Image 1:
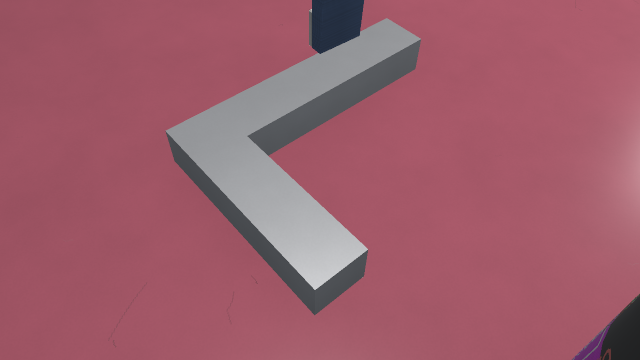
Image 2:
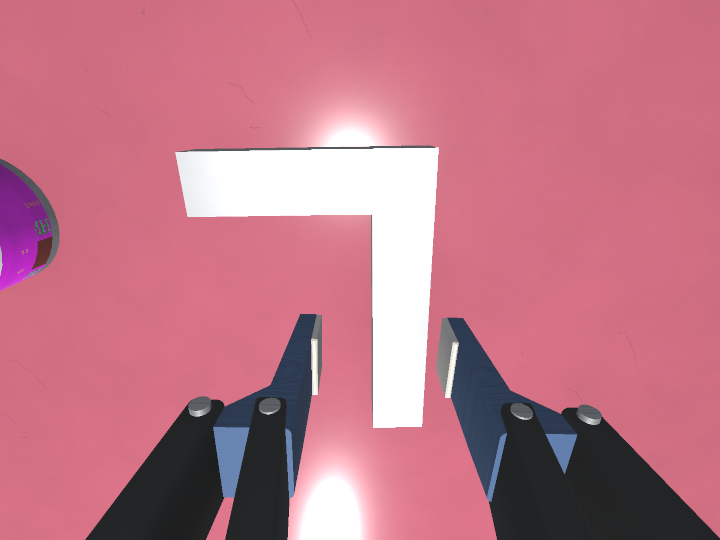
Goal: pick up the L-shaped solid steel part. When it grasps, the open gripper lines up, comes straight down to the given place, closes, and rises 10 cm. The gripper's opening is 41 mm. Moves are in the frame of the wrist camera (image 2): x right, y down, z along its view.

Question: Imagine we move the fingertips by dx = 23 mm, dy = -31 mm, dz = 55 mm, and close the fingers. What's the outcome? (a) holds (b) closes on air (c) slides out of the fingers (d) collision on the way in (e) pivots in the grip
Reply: d
